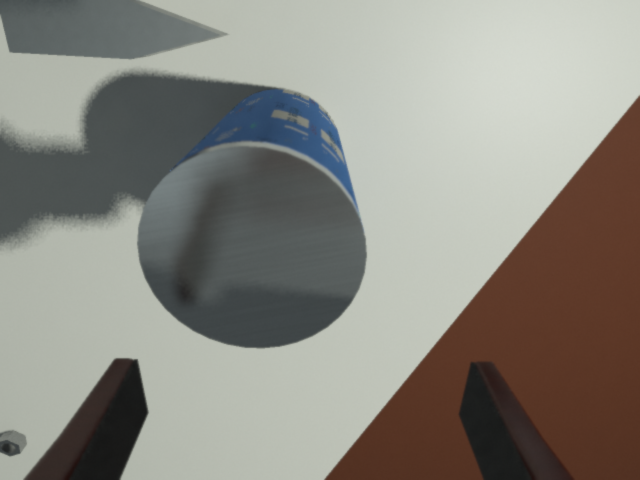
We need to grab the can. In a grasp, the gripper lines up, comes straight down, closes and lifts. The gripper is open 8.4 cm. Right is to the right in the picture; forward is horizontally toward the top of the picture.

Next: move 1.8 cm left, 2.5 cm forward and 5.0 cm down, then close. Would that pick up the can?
Yes.

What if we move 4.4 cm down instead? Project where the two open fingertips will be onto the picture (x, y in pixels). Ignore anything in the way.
[187, 293] and [424, 296]

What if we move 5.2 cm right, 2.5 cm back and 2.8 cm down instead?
[335, 380] and [574, 381]
